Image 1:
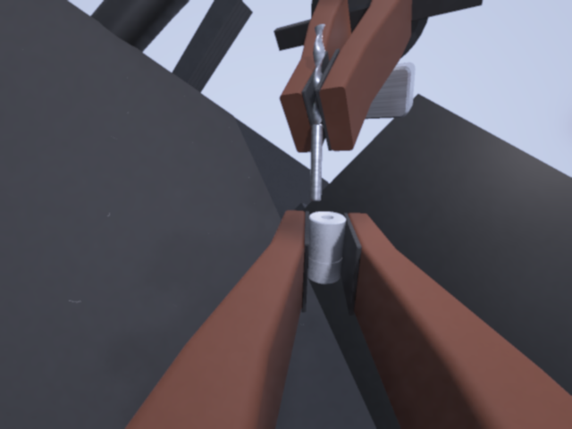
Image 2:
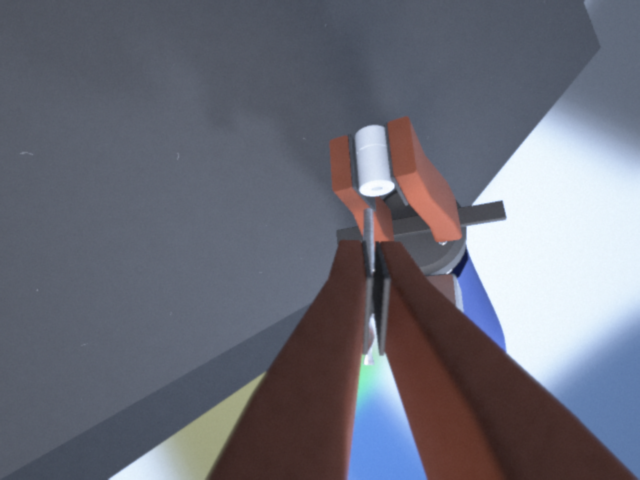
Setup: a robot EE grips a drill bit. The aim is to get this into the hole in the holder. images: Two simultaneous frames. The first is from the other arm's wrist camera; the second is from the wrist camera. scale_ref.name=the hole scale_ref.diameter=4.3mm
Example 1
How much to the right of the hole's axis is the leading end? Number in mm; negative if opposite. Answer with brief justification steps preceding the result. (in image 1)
Leading end at [315, 200], hole at [327, 216]
Gap along the axis ≈ 6.8 mm
Pushed straight in, it lands at [314, 218]
Its miss has a component of 12.9 px to the left
Scale that way ≈ 2.82 px/mm
Offset = 12.9 / 2.82 = 4.6 mm
So: -4.6
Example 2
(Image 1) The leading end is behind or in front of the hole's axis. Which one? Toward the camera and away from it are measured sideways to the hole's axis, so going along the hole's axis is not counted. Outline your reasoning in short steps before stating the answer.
Image 1: leading end at [315, 200], hole at [327, 216]
Image 2: leading end at [368, 210], hole at [376, 189]
Let g be the gap along the axis, d the offset away from image 1's camera, and s the offset to the right in image 1
s ≈ -4.6 mm
In image 1 it looks 5.4 mm out along the axis: 0.95 g + 0.32 d + 0.01 s = 5.4
In image 2 it looks 7.6 mm out along the axis: 0.91 g - 0.4 d - 0.06 s = 7.6
Solving: g = 6.7 mm, d = -3.0 mm
So: In front
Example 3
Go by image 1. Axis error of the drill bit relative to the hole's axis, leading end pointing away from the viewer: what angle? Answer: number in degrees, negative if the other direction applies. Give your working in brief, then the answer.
If it were straight, the drill bit would be seen about 74° from end-on
It's seen about 87° from end-on
Its back end leans 87 - 74 = 13° away from the viewer, so its leading end points toward the viewer
So: -13
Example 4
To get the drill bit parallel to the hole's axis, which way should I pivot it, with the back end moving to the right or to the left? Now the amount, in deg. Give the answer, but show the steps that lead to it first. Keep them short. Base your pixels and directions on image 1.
Leading end at [315, 200]
50 mm back along its center line: [319, 46]
If it were straight, that would be at [324, 32]
The difference has a component of 6.0 px to the left
At about 3.29 px/mm, that's 6.0 / 3.29 = 1.8 mm
Its back end leans asin(1.8 / 50) = 2° that way, so its leading end points to the right
So: 2° right
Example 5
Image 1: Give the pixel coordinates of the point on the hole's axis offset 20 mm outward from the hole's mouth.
[331, 161]
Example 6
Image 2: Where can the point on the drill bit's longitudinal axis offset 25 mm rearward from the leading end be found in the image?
[368, 270]
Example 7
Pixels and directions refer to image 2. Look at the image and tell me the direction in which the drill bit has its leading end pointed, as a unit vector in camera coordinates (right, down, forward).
[0.07, -0.90, 0.44]
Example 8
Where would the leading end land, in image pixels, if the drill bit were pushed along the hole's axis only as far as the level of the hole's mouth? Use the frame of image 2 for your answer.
[366, 194]
